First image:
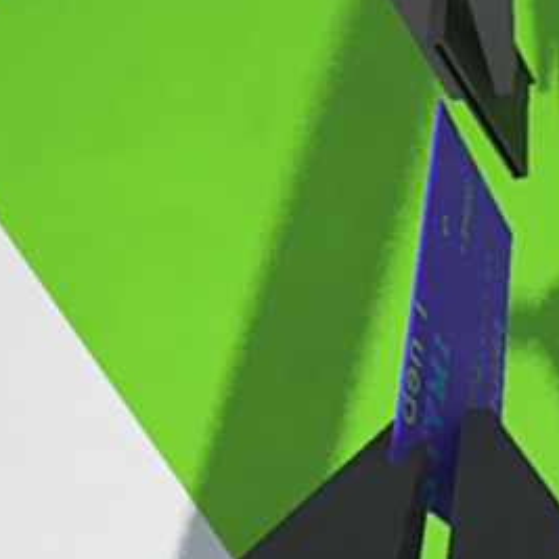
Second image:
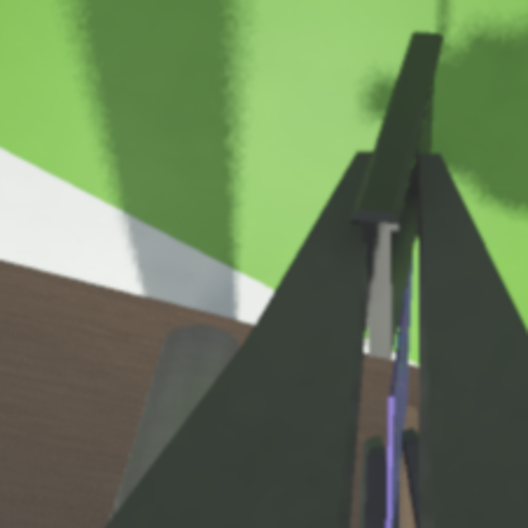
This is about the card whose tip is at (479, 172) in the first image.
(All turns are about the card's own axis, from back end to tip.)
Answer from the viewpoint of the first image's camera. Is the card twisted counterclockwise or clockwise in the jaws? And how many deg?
Counterclockwise, 18.7°
